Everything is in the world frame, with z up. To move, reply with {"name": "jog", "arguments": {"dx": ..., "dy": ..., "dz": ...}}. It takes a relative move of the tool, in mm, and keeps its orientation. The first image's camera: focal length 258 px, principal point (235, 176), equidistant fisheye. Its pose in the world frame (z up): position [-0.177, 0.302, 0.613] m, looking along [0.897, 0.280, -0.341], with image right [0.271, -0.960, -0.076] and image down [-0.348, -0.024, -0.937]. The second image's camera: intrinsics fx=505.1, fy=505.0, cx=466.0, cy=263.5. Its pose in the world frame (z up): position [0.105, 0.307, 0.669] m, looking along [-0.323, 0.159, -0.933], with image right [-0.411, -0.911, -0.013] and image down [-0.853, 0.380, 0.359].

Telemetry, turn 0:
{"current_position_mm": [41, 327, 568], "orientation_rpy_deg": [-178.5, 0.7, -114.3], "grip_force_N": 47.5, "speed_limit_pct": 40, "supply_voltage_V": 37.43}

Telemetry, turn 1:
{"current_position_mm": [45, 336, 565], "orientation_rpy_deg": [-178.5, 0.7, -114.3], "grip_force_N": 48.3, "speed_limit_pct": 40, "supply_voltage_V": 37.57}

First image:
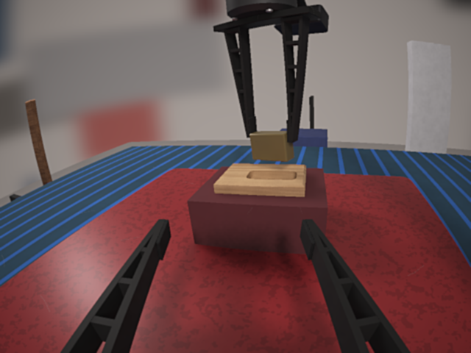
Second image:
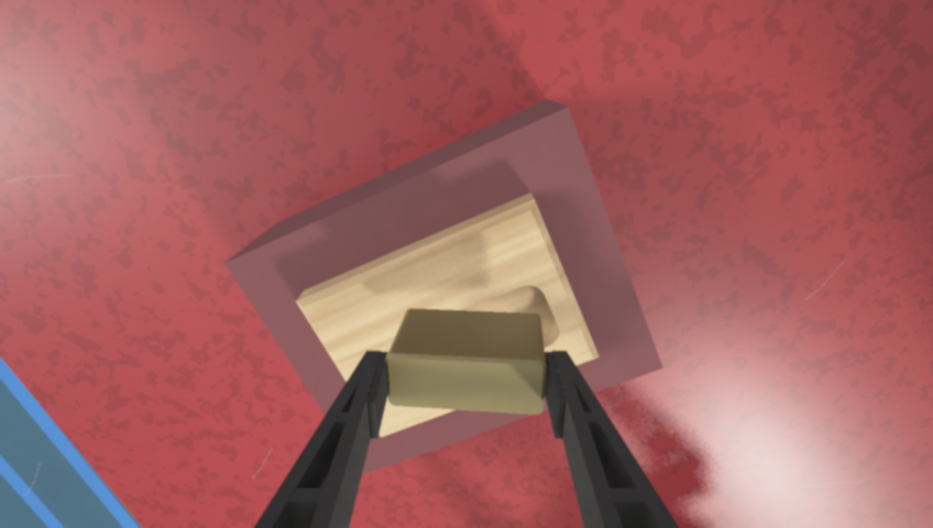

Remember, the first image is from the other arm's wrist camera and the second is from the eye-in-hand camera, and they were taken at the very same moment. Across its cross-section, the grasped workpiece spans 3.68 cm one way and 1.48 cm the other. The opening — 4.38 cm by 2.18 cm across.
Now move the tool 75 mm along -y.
{"name": "jog", "arguments": {"dx": 0, "dy": -75, "dz": 0}}
